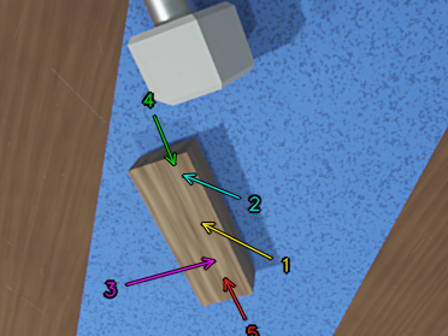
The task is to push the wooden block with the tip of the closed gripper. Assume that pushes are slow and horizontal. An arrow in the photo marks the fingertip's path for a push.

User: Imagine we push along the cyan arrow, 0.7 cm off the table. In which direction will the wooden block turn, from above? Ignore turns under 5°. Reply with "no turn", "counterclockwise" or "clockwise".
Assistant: counterclockwise
